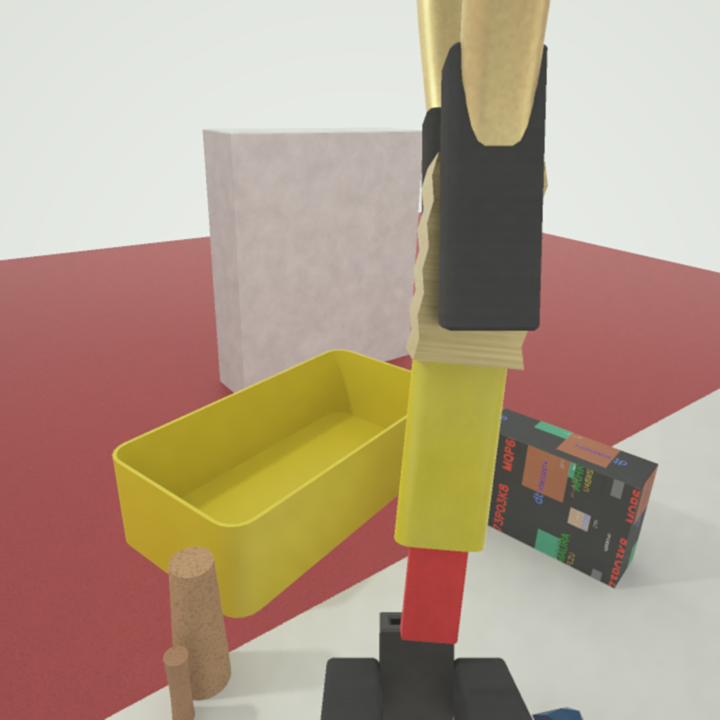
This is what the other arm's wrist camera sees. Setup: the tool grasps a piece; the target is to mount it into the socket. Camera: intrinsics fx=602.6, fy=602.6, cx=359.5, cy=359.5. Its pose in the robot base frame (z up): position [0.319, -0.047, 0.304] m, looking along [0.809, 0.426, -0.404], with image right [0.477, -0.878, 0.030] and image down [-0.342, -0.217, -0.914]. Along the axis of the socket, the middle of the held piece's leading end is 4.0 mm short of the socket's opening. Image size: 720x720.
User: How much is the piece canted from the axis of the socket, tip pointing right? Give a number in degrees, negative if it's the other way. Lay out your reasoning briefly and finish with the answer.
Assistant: Tip at (428, 637)
30 mm back along its center line: (449, 453)
If it were straight, that would be at (430, 451)
The difference has a component of 18.3 px right
At about 6.71 px/mm, that's 18.3 / 6.71 = 2.7 mm
Its rear end leans asin(2.7 / 30) = 5° that way, so its tip points left
Answer: -5

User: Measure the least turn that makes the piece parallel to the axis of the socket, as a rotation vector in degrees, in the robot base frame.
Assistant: [-5, -1, 1]

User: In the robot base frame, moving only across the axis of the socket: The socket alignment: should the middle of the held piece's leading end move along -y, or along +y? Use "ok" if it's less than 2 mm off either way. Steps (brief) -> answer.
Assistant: Move right ≈ -2.1 mm, along [0.38, -0.92, 0.06]
Move farther from the camera ≈ 11.9 mm, along [0.89, 0.35, -0.29]
y: -2.1 × -0.92 + 11.9 × 0.35 = 6.1 mm
Answer: +y

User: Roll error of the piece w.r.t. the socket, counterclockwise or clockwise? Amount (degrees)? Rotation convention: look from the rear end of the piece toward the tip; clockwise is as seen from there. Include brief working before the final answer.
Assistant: Across its tip, its midline runs from (401, 635) to (454, 640)
Matched to the socket, that would run from (401, 635) to (454, 640)
So it's rolled about 0°
Answer: 0°

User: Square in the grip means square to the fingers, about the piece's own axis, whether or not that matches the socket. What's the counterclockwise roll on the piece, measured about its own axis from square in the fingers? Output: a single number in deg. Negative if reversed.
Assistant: 0

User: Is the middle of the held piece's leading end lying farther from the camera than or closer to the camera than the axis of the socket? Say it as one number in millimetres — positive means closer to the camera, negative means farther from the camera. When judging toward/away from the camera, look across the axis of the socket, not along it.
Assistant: 11.9
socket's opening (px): (416, 620)
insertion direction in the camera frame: [0.00, 0.99, 0.12]
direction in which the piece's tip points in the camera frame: [-0.09, 0.99, 0.15]
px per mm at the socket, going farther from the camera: 3.1
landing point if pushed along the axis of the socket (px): (427, 661)
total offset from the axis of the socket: 12.1 mm
